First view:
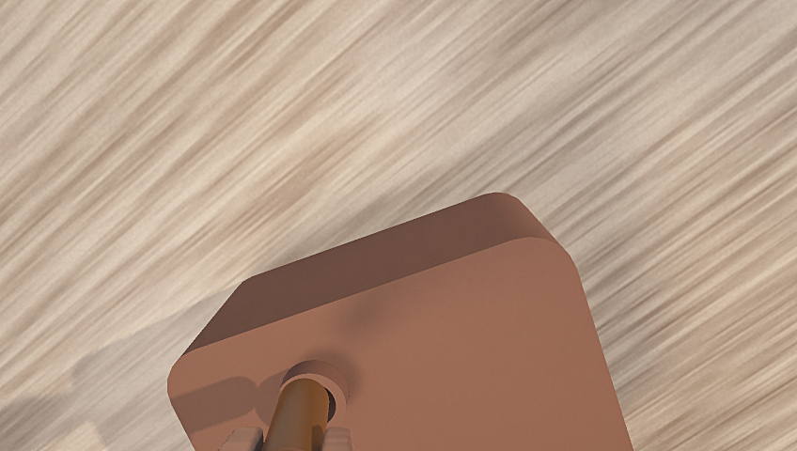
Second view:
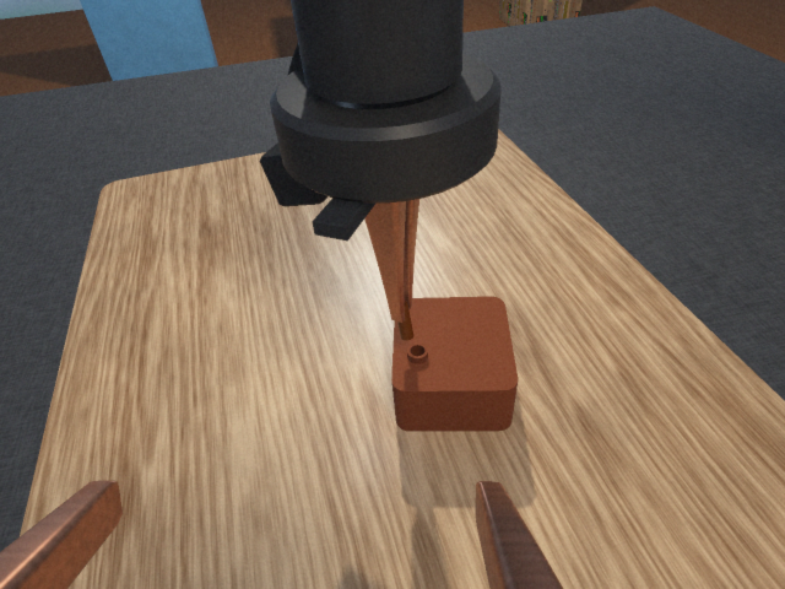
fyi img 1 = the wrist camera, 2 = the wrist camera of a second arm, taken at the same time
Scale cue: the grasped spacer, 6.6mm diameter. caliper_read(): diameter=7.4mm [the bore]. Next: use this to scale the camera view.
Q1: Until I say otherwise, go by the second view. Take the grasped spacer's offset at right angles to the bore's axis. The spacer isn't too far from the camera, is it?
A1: Yes, it is.
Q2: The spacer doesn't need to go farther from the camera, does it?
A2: No, it doesn't.
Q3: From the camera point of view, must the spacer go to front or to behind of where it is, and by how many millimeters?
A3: To front, 2.6 mm
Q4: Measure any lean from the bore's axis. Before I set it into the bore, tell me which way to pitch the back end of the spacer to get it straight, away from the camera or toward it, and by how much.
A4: Toward the camera by 9°
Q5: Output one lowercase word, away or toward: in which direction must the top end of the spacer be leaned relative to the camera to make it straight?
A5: toward
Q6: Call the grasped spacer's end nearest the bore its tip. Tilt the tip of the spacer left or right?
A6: Left
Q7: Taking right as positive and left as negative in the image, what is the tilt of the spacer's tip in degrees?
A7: 6°
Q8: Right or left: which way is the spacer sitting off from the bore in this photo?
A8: left
